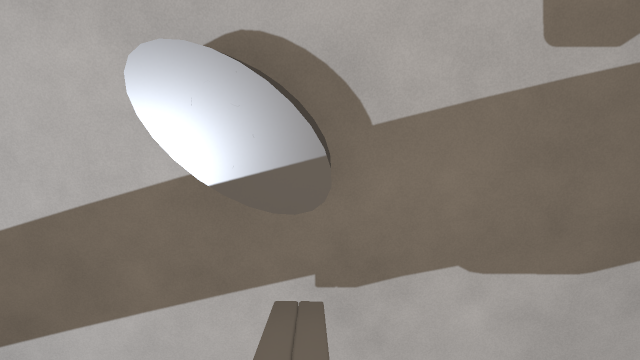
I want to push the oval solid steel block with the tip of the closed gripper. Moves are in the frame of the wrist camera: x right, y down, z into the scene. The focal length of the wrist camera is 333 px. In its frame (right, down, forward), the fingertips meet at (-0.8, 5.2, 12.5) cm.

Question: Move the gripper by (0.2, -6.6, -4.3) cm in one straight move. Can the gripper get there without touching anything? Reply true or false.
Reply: true
